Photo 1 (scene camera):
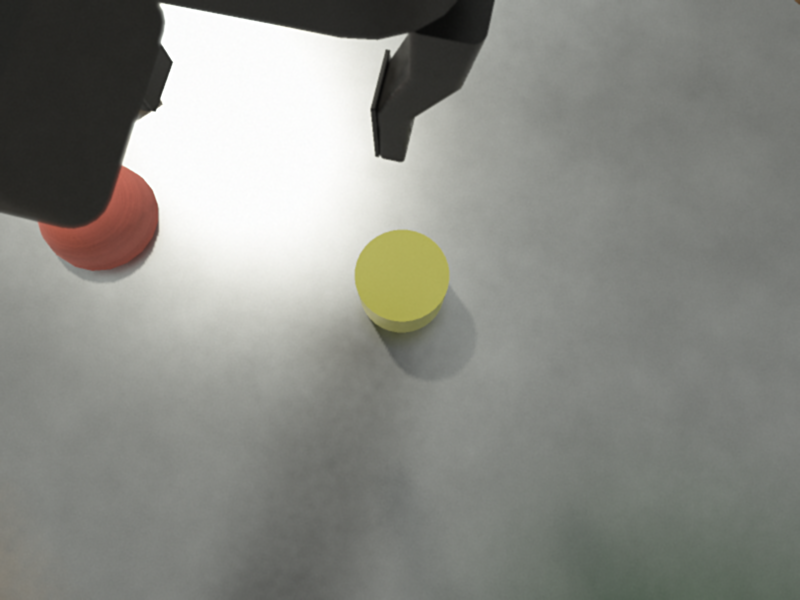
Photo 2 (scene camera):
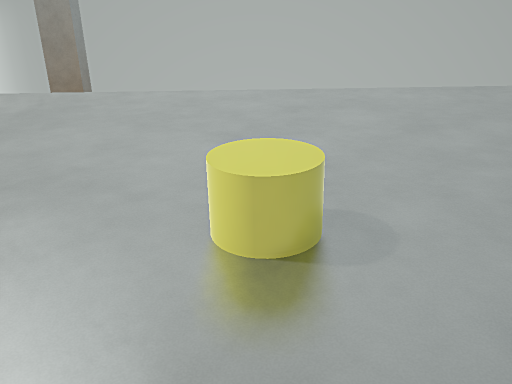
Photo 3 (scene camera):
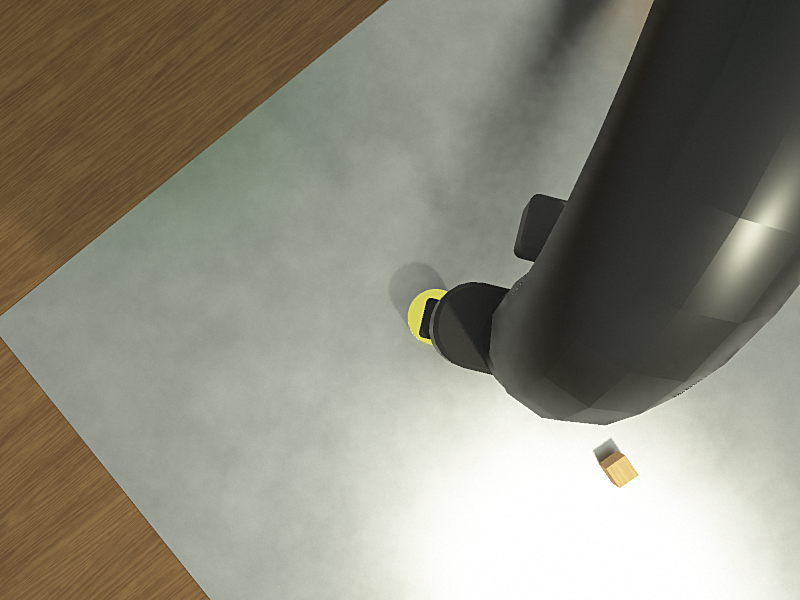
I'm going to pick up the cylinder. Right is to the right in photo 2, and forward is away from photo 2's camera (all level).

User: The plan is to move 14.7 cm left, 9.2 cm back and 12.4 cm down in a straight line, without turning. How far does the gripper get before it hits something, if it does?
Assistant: All the way
